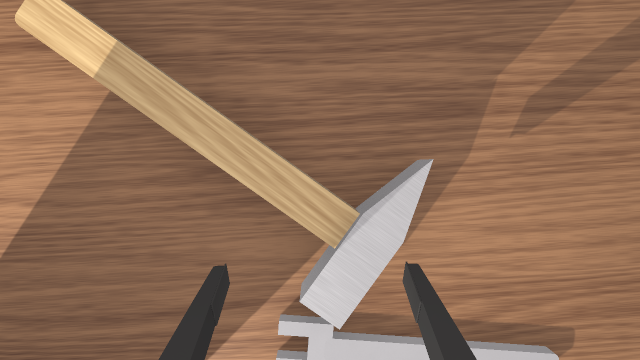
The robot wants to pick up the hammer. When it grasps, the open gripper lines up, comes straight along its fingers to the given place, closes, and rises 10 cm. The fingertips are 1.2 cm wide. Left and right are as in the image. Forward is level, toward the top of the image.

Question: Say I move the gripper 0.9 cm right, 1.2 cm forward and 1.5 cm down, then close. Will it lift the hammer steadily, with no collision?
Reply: No.

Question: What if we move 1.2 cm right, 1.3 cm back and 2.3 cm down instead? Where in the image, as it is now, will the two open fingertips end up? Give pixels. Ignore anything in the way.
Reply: (262, 283) and (413, 281)

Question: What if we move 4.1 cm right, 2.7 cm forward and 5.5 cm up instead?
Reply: (315, 244) and (592, 240)
